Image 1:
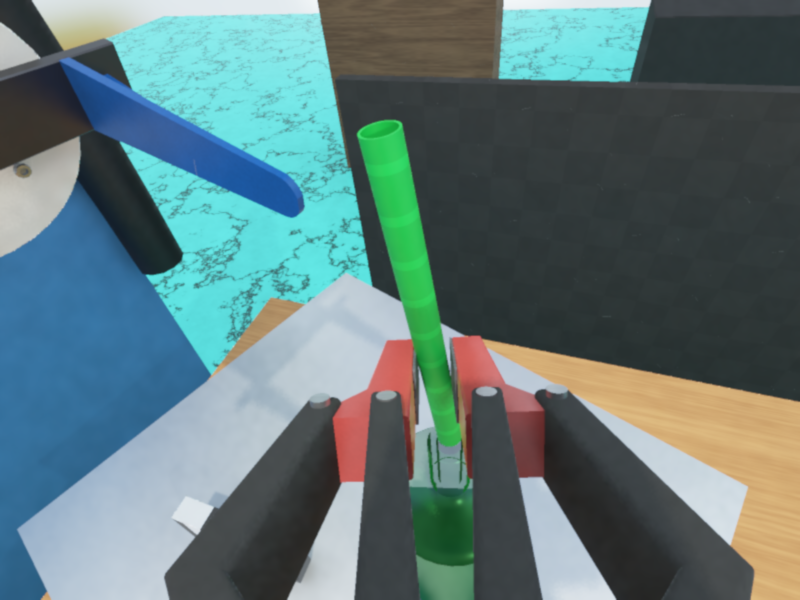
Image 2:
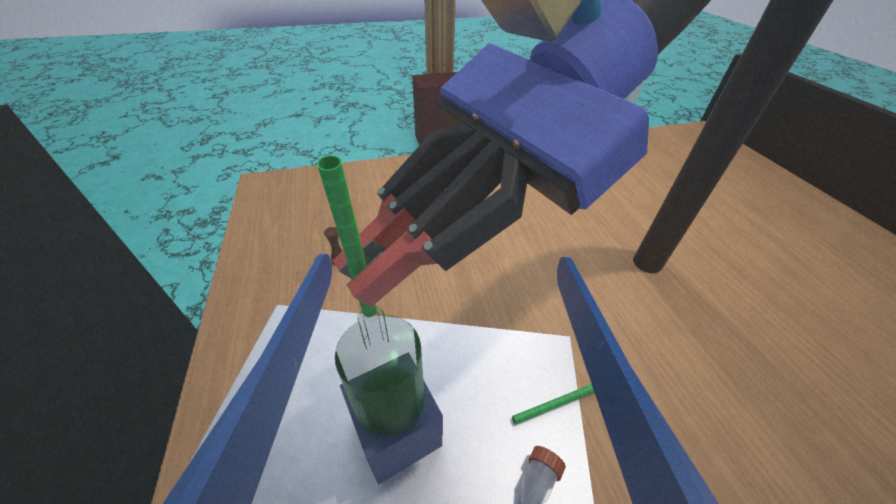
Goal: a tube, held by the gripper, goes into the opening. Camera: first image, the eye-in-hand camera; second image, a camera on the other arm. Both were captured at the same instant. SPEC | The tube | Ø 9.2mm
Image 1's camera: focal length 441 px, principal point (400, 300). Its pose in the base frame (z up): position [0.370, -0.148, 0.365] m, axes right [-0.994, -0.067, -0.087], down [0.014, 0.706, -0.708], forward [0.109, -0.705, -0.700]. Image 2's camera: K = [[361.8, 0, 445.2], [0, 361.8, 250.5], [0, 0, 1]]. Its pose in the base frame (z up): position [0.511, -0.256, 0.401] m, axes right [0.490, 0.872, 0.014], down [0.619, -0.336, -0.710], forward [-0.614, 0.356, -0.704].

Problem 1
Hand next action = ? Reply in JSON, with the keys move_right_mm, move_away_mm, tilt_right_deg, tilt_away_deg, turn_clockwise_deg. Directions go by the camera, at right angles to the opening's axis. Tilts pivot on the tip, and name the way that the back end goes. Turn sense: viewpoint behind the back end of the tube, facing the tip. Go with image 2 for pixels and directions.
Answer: {"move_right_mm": 0.0, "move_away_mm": -0.1, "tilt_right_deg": 1, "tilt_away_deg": 7, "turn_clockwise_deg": 0}
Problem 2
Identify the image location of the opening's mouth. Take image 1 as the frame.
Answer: (449, 441)
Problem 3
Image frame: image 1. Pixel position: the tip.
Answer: (449, 435)
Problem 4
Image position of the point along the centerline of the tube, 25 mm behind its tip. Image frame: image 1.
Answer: (440, 395)
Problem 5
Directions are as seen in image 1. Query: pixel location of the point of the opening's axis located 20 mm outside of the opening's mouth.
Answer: (449, 414)
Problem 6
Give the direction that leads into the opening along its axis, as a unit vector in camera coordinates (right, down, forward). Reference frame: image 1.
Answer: [0.09, 0.71, 0.70]
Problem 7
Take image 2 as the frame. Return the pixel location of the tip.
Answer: (369, 310)
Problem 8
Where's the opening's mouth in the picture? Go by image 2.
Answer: (370, 315)
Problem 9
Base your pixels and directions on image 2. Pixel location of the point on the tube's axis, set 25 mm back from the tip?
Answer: (363, 289)
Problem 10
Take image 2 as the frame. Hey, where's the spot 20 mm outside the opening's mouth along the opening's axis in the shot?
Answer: (366, 296)
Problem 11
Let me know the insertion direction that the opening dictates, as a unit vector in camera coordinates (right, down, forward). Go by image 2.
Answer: [-0.01, 0.71, 0.70]
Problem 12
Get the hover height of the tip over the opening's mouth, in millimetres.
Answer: 5
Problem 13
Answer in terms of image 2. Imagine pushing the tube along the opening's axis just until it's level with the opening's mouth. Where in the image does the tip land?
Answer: (370, 315)
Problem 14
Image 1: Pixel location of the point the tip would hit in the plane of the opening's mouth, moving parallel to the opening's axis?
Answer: (449, 442)
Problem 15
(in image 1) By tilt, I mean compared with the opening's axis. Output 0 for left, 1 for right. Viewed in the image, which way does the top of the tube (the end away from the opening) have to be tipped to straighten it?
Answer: 1
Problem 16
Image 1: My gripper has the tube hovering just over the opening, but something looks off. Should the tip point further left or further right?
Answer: Further left.
